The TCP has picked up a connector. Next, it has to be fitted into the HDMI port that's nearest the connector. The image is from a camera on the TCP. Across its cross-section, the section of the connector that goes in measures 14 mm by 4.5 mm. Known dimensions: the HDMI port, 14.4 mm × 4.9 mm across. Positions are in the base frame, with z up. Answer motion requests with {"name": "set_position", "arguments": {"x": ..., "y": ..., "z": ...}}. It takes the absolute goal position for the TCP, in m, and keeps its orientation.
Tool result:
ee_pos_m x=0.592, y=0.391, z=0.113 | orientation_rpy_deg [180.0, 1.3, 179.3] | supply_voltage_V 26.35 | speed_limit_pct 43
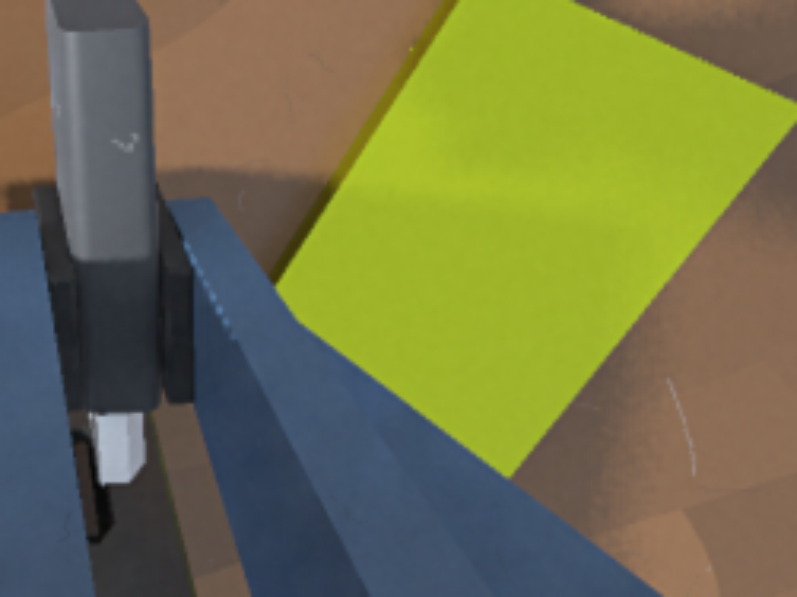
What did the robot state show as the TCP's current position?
x=0.592, y=0.391, z=0.113

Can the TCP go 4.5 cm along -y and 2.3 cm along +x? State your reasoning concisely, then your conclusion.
Now at x=0.592, y=0.391, z=0.113
Move by x=0.023, y=-0.045, z=0.000
x: 0.592 + 0.023 = 0.615
y: 0.391 - 0.045 = 0.346
z: 0.113 + 0.000 = 0.113
Final answer: {"name": "set_position", "arguments": {"x": 0.615, "y": 0.346, "z": 0.113}}
